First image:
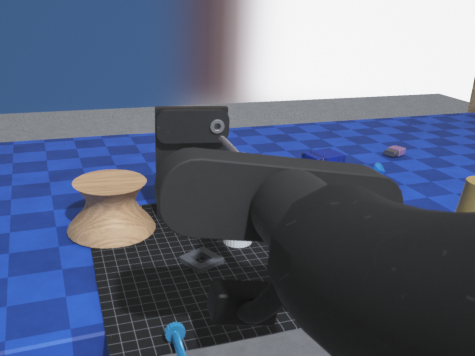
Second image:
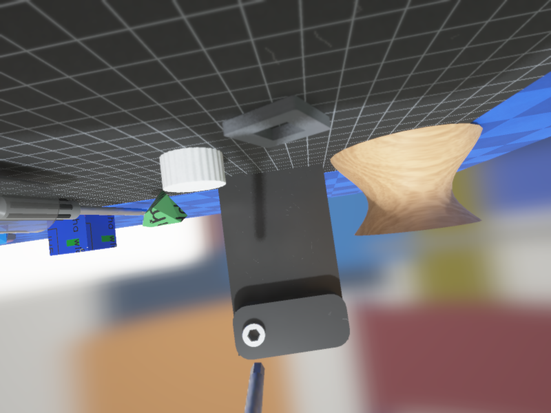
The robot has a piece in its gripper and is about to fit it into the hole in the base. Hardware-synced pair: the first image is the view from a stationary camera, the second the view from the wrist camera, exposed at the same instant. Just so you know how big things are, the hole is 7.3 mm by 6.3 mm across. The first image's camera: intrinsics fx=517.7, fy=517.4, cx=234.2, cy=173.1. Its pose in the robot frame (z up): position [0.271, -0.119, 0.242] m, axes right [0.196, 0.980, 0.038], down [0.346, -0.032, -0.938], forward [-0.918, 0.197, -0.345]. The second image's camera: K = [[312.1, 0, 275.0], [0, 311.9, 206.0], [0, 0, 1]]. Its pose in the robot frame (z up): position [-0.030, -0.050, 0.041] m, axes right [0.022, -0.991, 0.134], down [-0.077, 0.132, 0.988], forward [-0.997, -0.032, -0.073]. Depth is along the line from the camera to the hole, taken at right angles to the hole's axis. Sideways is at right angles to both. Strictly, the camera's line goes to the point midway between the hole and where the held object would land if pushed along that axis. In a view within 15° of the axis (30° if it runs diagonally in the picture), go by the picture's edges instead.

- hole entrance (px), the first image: [217, 126]
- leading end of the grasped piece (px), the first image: [221, 138]
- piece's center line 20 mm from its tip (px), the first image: [225, 143]
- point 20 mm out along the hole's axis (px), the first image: [220, 132]
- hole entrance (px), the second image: [253, 335]
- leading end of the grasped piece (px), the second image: [257, 368]
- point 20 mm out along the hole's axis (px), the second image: [252, 347]
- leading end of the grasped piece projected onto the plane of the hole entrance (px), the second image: [260, 335]
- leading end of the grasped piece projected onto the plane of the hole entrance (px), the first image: [213, 125]
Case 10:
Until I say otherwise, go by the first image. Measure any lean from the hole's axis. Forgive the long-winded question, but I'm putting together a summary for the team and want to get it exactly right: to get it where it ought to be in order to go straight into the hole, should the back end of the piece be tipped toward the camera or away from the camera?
Away
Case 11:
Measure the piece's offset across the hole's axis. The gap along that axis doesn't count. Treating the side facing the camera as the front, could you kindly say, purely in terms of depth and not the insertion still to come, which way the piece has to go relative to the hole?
Toward the back
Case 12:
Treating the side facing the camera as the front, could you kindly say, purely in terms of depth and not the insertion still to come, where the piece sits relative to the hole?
In front of it
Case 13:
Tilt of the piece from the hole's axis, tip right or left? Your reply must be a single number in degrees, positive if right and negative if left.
-4
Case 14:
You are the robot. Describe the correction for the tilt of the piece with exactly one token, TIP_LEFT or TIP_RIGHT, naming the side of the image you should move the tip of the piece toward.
TIP_RIGHT
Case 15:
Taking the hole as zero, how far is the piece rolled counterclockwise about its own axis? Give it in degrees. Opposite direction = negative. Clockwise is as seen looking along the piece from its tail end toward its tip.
-8
